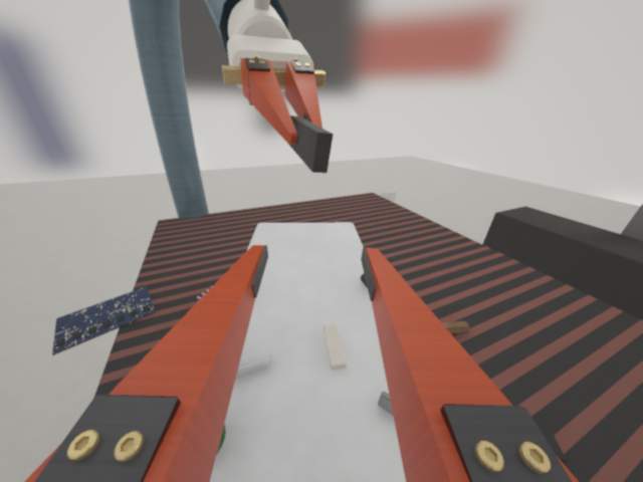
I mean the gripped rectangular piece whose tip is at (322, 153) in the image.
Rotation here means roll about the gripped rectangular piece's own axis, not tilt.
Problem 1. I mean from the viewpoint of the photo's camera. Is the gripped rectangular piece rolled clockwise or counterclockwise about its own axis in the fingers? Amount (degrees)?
Clockwise, 6°
